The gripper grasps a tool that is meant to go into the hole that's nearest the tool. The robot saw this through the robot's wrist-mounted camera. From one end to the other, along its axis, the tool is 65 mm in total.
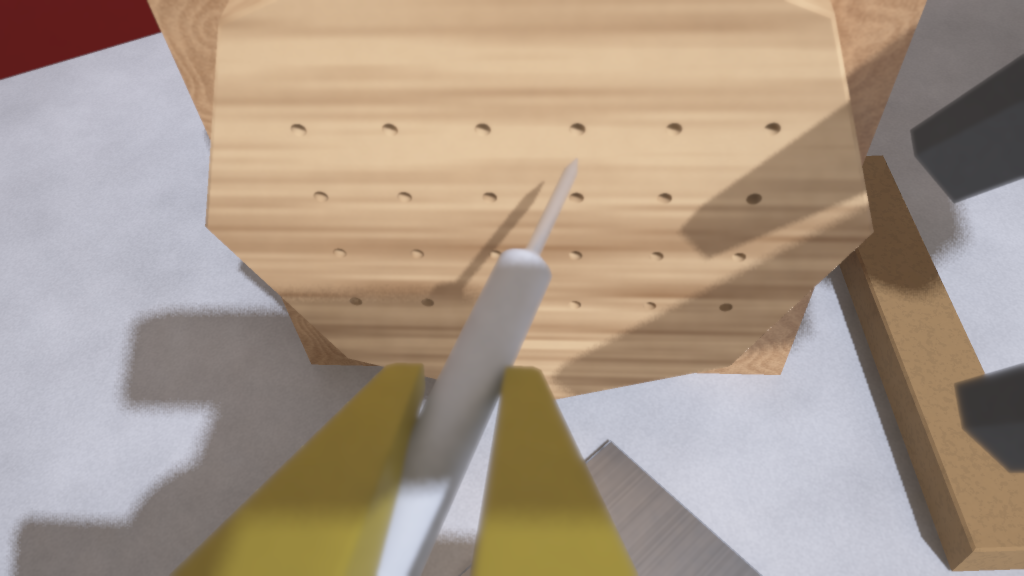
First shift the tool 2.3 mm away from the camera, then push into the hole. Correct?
No. Swing the tool's rear end 17.2° right, pivoting on its tip. Then make that move, and push it straight in.
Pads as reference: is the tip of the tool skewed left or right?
right
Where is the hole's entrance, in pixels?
(577, 129)
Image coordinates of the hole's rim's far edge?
(577, 136)
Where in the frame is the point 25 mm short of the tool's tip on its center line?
(515, 288)
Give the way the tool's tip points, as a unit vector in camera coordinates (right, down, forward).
[0.35, -0.74, 0.58]
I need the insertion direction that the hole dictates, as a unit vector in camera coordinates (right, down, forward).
[0.06, -0.78, 0.63]
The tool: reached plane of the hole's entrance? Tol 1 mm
no
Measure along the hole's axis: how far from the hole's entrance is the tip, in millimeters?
9.2 mm
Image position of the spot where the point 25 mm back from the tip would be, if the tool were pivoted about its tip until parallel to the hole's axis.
(575, 295)
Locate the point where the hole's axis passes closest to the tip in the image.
(576, 170)
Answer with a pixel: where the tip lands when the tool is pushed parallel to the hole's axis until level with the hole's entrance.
(577, 117)
